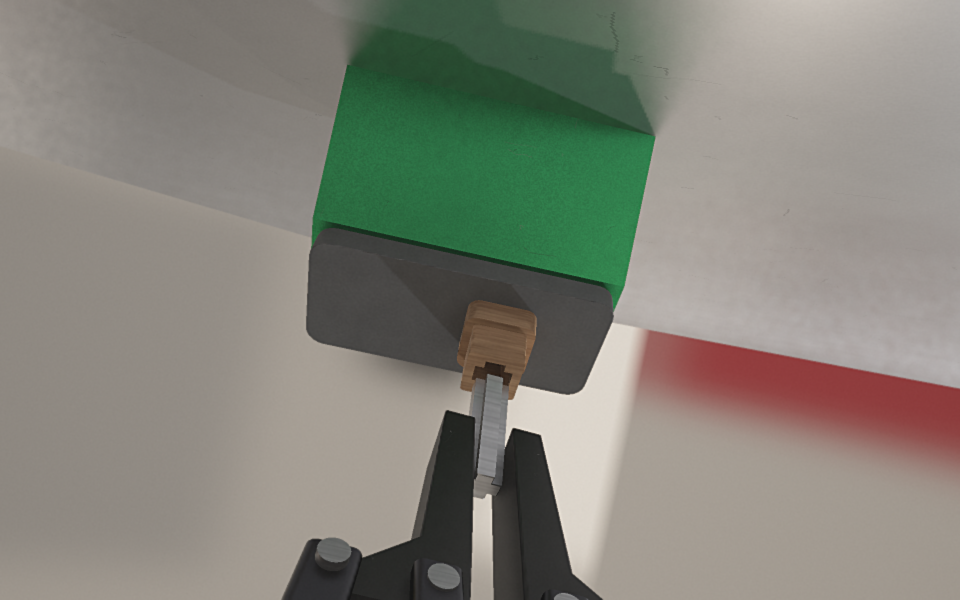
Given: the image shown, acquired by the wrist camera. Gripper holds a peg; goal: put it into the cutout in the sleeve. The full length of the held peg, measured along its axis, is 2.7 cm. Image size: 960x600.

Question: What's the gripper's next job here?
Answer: Roll the peg 5° counterclockwise, as seen from its tail end. Then slide it straight in.
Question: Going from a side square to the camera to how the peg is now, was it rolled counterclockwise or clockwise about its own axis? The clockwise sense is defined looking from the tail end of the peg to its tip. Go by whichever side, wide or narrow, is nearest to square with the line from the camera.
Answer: Clockwise
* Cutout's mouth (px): (491, 376)
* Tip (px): (490, 386)
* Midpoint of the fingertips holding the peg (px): (483, 452)
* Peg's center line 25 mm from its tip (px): (481, 477)
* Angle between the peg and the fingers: 19°
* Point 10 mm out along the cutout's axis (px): (487, 409)
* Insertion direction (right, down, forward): [0.10, -0.63, 0.77]
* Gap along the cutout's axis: 3 mm
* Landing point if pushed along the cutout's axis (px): (491, 377)
